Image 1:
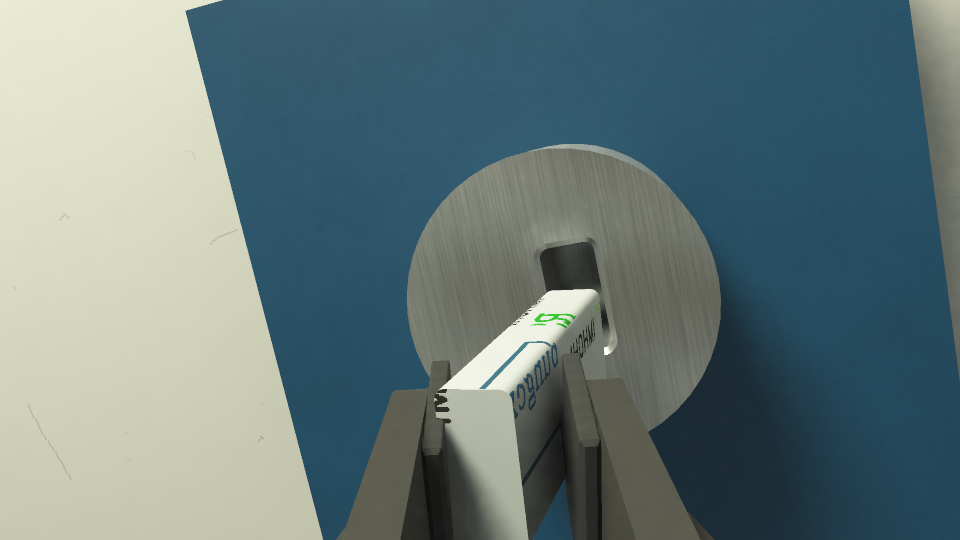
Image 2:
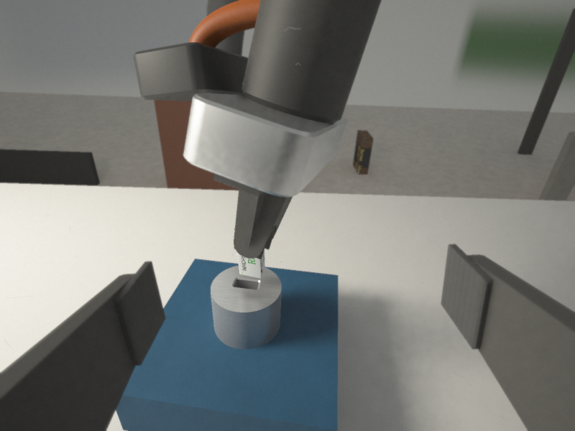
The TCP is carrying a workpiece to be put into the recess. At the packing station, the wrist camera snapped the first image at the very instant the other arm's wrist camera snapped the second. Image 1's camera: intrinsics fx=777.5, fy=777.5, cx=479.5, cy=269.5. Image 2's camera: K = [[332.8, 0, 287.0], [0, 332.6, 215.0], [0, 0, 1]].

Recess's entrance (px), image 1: (575, 299)
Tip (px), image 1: (576, 346)
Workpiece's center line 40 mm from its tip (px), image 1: (490, 459)
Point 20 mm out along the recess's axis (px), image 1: (567, 330)
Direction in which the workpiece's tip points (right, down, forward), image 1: [0.34, -0.21, 0.92]
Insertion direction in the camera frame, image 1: [0.17, -0.18, 0.97]
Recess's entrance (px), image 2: (246, 283)
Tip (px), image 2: (252, 272)
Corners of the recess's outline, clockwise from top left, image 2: (236, 278), (259, 281), (257, 289), (232, 286)
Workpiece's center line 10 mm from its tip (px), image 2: (251, 262)
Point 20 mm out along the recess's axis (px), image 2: (245, 262)
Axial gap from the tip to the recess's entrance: 11.6 mm
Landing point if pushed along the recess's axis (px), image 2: (252, 284)
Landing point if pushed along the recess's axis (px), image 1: (580, 327)
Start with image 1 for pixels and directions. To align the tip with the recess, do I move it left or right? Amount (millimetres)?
Left, 0.9 mm
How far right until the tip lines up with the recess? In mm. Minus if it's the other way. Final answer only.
-0.9
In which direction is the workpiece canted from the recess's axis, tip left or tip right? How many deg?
Right, 10 degrees
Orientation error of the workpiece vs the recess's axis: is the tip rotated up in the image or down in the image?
Up
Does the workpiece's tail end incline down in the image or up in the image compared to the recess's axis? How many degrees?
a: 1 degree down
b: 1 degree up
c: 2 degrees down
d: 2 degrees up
c
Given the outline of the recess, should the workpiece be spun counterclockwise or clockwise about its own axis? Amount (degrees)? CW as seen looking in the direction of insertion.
Counterclockwise, 6 degrees
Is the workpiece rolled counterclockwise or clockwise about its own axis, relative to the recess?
Clockwise
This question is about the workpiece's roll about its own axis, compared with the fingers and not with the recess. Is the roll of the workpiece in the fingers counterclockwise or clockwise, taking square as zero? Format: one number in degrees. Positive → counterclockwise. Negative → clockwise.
+3
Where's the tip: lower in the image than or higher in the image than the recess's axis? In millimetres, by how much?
Lower, 4.6 mm
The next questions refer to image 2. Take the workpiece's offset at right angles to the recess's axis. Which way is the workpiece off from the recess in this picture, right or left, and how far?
Right, 4.6 mm
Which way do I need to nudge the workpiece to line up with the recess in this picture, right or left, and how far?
Left, 4.6 mm
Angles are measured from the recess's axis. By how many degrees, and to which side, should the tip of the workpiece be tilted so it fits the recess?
2° to the left
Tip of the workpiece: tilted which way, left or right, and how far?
2° to the right
